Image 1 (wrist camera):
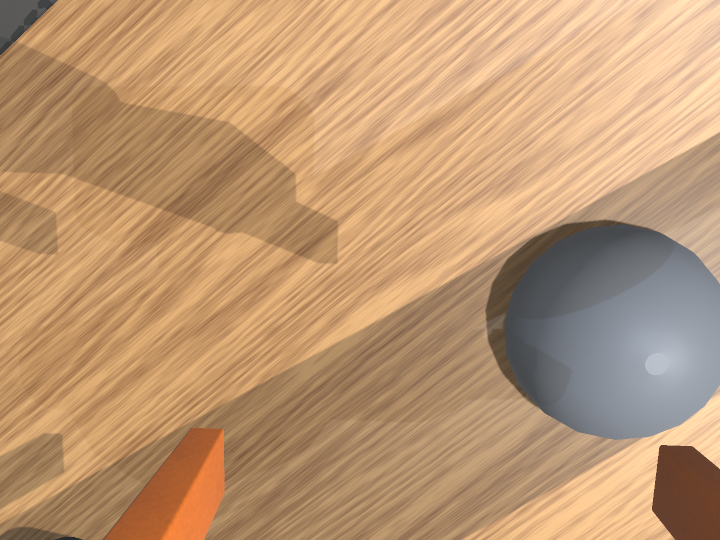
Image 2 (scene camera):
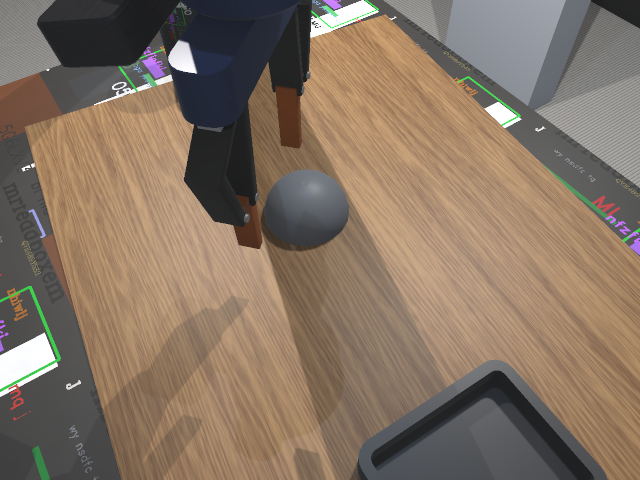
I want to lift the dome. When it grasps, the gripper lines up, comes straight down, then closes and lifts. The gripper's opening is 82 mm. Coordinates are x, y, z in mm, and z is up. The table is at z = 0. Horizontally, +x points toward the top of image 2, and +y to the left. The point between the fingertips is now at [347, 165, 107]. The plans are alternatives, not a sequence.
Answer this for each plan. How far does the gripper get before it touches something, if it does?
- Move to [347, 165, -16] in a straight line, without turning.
About 78 mm
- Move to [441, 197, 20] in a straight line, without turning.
All the way
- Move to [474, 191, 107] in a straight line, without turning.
All the way
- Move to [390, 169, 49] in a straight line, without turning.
All the way
